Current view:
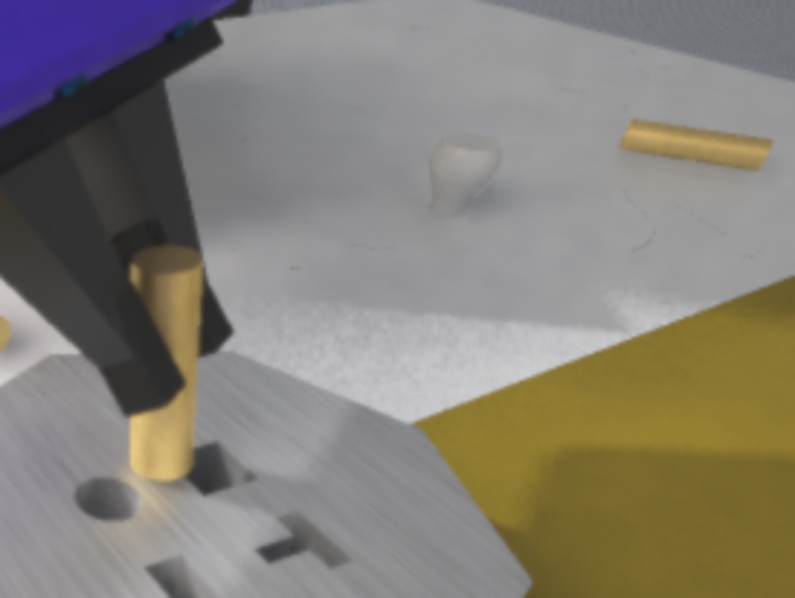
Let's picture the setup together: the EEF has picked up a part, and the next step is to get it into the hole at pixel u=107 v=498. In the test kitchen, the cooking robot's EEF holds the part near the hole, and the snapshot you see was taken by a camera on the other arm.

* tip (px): [161, 462]
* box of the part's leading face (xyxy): [130, 445, 192, 480]
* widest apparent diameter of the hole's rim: 68 px
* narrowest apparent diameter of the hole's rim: 43 px
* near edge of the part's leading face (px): [158, 480]
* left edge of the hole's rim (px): [74, 492]
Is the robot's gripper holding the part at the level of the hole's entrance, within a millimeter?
yes
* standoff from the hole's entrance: 0.8 mm
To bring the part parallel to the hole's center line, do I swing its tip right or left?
left
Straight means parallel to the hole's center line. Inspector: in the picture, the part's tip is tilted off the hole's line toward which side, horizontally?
Right
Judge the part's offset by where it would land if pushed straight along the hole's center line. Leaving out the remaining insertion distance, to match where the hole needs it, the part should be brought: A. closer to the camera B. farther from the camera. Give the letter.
A
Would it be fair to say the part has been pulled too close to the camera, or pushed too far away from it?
pushed
